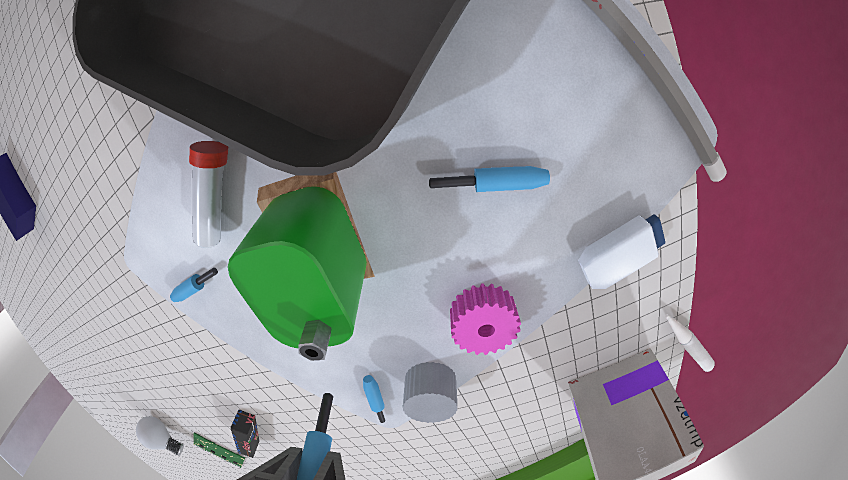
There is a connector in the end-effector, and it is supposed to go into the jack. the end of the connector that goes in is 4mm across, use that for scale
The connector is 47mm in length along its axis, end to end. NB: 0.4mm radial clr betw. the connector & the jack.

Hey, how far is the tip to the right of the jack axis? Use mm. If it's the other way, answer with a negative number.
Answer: 9.5
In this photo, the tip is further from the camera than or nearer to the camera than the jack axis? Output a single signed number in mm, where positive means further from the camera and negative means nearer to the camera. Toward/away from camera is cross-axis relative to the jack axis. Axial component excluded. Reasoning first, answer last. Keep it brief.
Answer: Tip at [328, 394], jack at [311, 353]
Gap along the axis ≈ 4.9 mm
Pushed straight in, it lands at [330, 384]
Its miss has a component of 25.0 px further from the camera
Scale that way ≈ 1.39 px/mm
Offset = 25.0 / 1.39 = 18.0 mm
So: 18.0
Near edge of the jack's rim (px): [312, 349]
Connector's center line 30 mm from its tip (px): [313, 466]
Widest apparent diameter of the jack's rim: 14 px
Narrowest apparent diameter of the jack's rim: 7 px
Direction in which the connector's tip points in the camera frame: [0.03, -0.55, 0.83]
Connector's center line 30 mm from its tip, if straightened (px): [315, 466]
